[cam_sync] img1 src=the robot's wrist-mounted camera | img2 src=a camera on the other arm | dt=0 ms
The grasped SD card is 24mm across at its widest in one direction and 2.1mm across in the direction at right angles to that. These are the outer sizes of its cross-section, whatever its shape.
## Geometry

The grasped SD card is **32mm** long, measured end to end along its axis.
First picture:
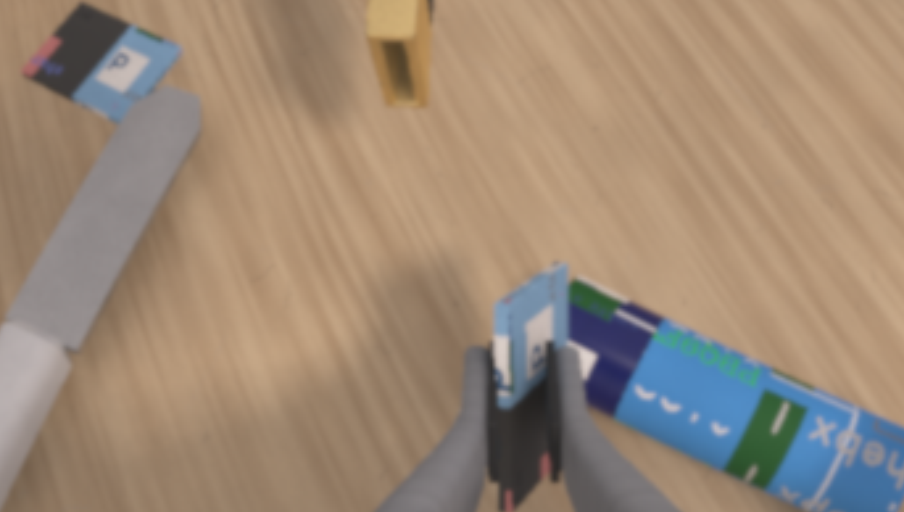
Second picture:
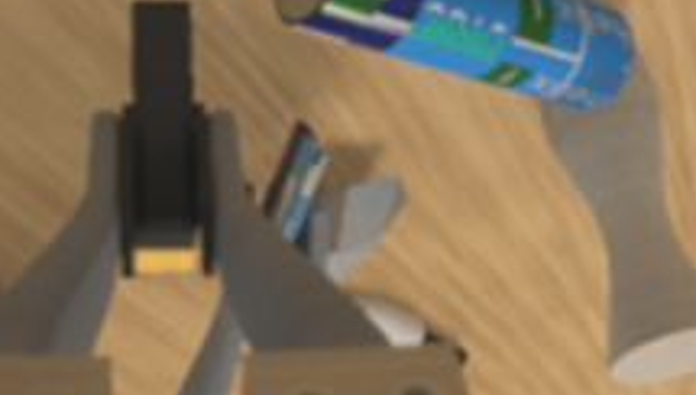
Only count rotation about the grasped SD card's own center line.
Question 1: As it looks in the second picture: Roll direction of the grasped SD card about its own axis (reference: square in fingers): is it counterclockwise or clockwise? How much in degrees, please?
Clockwise, 22°

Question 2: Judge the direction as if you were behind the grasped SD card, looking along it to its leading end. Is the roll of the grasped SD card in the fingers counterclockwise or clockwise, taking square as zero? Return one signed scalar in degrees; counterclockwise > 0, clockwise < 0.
22

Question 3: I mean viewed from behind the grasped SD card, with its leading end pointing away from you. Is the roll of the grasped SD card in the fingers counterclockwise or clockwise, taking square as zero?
Counterclockwise

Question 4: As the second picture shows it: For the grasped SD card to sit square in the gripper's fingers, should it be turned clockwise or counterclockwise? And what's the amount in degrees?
Counterclockwise, 22°
